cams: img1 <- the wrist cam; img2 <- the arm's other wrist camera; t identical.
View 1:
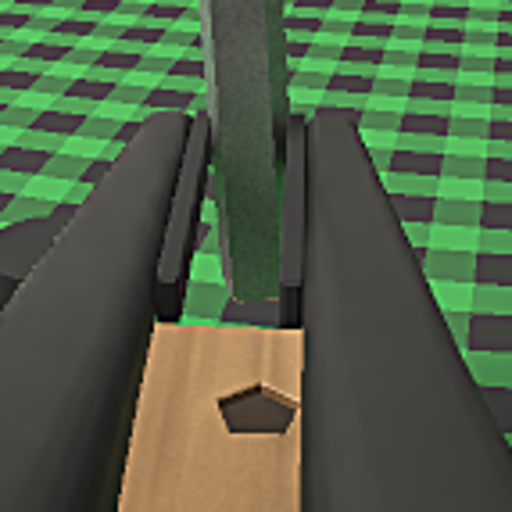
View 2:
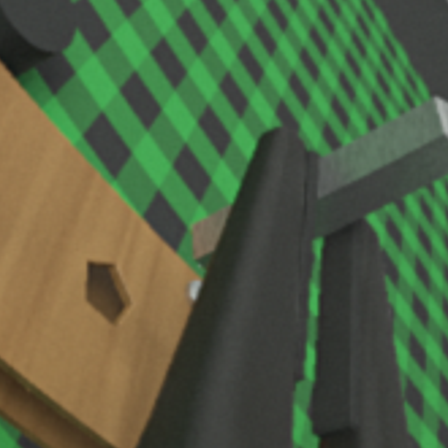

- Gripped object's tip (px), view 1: [260, 285]
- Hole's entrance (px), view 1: [258, 409]
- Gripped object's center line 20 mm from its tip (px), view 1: [250, 148]
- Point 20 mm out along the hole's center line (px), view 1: [259, 291]
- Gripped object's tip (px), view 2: [209, 253]
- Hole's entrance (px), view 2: [108, 291]
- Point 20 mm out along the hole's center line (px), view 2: [203, 254]
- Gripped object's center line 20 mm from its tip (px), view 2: [314, 201]
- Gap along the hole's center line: 21 mm
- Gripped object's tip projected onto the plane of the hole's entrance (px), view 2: [108, 292]
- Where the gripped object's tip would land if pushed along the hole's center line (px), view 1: [259, 410]

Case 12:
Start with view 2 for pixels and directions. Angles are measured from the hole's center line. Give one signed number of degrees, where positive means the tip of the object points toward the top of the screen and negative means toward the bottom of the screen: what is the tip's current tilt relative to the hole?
-3
